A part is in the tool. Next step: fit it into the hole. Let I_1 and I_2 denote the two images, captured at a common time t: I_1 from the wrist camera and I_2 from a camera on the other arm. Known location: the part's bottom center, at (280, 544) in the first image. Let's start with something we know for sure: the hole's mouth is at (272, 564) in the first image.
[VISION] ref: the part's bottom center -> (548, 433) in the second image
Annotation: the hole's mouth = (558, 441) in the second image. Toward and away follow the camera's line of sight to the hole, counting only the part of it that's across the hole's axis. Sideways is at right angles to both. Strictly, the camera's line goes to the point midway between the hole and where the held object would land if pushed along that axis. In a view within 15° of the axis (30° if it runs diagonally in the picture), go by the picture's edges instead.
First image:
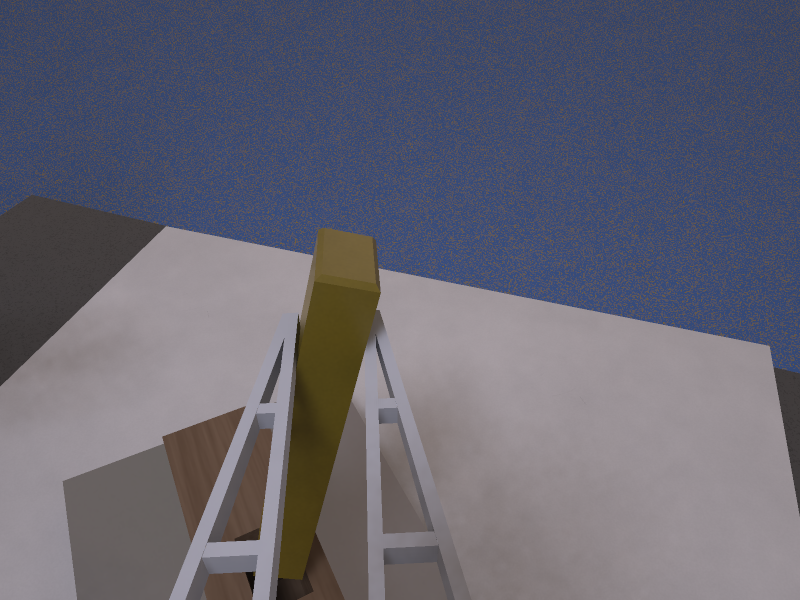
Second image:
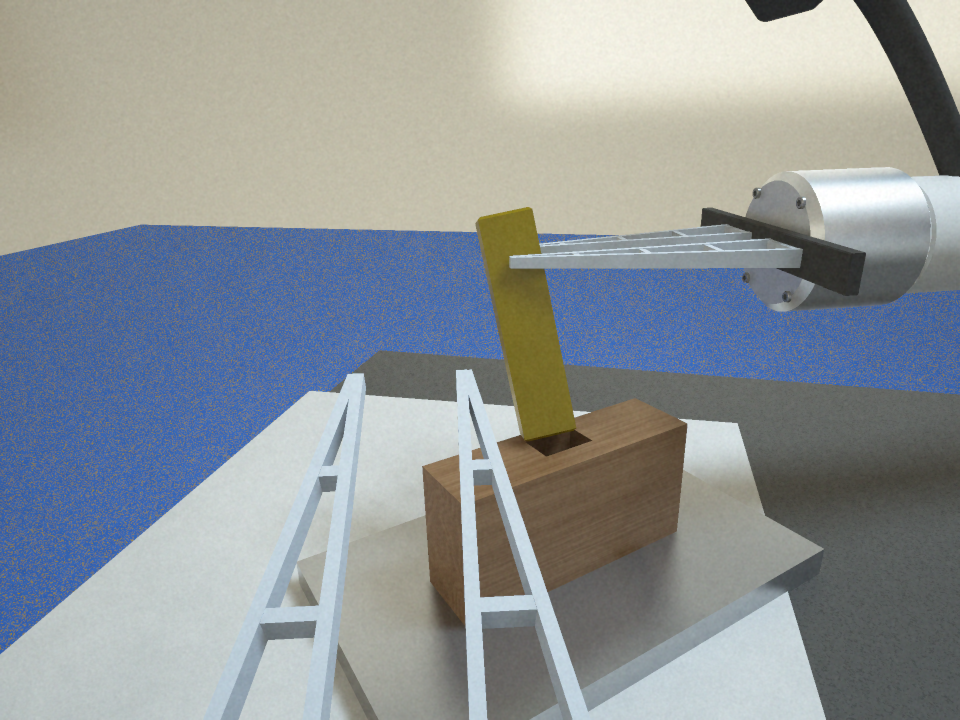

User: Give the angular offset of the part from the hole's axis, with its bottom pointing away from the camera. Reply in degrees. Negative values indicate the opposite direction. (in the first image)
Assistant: -4
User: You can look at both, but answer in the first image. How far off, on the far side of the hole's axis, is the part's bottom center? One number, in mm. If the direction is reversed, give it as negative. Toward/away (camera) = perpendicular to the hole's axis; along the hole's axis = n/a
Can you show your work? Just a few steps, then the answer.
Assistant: The first image: bottom at (280, 544), hole at (272, 564)
The second image: bottom at (548, 433), hole at (558, 441)
Let g be the gap along the axis, d the offset away from the first image's camera, and s the offset to the right in the first image
s ≈ 3.6 mm
In the first image it looks 4.3 mm out along the axis: 0.46 g + 0.89 d - 0.02 s = 4.3
In the second image it looks 3.3 mm out along the axis: 0.88 g - 0.26 d + 0.4 s = 3.3
Solving: g = 3.1 mm, d = 3.3 mm
Answer: 3.3
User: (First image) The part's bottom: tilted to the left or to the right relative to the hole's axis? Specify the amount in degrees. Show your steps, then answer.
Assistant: Bottom at (280, 544)
50 mm back along its center line: (310, 415)
If it were straight, that would be at (254, 438)
The difference has a component of 61.6 px to the right
At about 4.27 px/mm, that's 61.6 / 4.27 = 14.4 mm
Its top leans asin(14.4 / 50) = 17° that way, so its bottom points to the left
Answer: left, 17°
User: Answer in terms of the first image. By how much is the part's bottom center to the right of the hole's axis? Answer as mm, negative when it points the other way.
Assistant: 3.6
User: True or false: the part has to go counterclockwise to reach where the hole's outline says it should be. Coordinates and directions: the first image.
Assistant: True.
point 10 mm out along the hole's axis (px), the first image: (267, 547)
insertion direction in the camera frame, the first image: [0.00, 0.75, 0.66]
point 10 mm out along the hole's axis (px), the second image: (559, 420)
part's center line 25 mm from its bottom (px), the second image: (536, 378)
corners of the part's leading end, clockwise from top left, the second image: (523, 435), (567, 425), (573, 430), (527, 441)
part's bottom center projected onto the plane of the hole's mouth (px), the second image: (548, 439)
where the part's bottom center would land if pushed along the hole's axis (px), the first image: (282, 549)
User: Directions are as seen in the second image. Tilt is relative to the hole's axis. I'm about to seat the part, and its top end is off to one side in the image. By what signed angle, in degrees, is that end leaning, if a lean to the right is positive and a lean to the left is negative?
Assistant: -12°
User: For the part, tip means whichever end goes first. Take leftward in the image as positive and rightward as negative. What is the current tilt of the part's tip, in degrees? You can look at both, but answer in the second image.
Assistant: -12°
